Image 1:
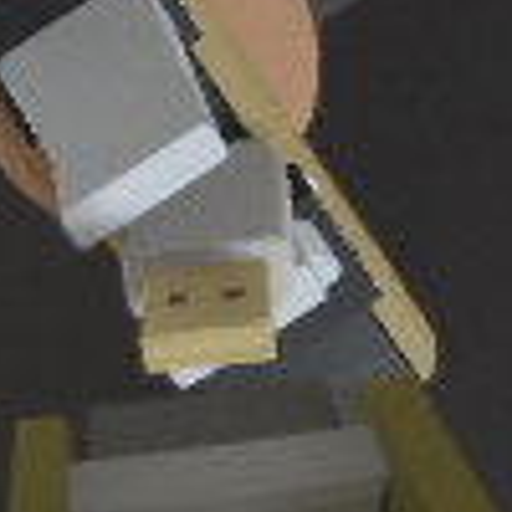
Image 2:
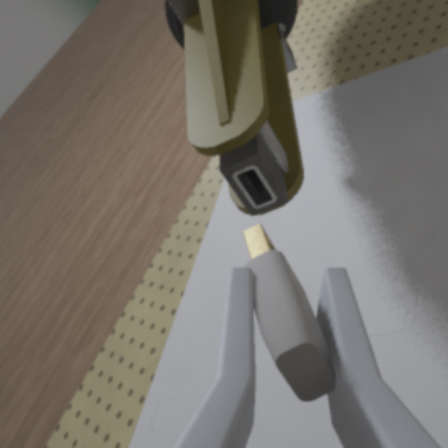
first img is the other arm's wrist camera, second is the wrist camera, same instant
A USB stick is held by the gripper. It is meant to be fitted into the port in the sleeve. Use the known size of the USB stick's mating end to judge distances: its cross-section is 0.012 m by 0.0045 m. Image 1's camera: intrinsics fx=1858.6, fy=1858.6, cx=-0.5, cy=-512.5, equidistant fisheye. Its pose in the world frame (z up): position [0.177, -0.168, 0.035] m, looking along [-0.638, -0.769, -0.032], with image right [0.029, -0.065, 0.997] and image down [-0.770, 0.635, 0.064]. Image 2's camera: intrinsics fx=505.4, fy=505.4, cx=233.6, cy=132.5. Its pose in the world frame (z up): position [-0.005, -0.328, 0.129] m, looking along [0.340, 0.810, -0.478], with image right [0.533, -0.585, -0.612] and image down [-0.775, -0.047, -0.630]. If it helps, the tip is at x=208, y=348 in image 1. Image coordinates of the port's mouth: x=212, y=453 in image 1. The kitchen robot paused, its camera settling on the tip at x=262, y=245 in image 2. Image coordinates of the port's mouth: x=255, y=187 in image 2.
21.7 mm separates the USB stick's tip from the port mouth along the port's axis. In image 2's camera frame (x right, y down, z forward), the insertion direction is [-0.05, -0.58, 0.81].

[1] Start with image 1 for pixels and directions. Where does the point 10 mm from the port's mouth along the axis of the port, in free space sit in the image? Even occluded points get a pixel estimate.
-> x=202, y=406
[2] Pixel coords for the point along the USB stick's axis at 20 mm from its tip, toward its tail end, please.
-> x=210, y=242
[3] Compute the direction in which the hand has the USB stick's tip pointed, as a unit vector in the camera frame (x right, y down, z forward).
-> [-0.11, 0.12, -0.99]
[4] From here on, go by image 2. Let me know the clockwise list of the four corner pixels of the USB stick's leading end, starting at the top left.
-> x=242, y=231, x=260, y=222, x=281, y=258, x=264, y=267
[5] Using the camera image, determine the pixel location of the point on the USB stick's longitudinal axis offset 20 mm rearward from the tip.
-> x=284, y=308
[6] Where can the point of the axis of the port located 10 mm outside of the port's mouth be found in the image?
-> x=258, y=214
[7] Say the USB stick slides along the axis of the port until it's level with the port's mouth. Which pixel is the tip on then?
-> x=254, y=182
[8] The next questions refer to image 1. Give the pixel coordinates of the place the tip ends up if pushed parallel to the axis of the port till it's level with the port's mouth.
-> x=230, y=443
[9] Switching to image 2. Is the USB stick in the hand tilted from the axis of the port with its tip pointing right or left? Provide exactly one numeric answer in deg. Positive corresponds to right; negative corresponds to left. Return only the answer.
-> -8
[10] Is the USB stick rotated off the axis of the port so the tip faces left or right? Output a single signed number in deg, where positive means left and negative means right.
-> +8
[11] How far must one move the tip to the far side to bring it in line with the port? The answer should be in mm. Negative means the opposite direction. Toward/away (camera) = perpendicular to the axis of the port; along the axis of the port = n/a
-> +1.7
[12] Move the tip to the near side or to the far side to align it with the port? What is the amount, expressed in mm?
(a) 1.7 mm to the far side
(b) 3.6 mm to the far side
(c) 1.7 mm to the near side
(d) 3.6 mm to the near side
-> a
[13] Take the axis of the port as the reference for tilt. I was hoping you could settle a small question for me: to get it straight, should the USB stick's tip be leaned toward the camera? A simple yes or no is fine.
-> Yes
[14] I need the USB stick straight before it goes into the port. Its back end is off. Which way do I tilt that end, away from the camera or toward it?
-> Away from the camera.
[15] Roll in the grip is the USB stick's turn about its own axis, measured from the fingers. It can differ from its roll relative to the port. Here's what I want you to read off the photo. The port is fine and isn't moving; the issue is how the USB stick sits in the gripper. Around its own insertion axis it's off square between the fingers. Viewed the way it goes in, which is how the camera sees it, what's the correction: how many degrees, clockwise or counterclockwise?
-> 26 degrees clockwise
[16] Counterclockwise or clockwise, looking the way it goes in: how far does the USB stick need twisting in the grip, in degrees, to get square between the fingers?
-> clockwise, 26 degrees
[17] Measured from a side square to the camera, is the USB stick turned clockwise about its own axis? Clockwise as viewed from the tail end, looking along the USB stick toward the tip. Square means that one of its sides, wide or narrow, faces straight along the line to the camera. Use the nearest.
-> No
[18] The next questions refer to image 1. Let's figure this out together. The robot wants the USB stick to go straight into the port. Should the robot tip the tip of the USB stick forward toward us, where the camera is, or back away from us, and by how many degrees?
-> Forward toward us, 10 degrees.
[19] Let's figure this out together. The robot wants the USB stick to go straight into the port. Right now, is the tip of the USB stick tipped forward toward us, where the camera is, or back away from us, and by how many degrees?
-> Back away from us, 10 degrees.
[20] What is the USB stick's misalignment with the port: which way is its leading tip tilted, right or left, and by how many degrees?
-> Left, 8 degrees
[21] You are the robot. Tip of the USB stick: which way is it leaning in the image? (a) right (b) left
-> b
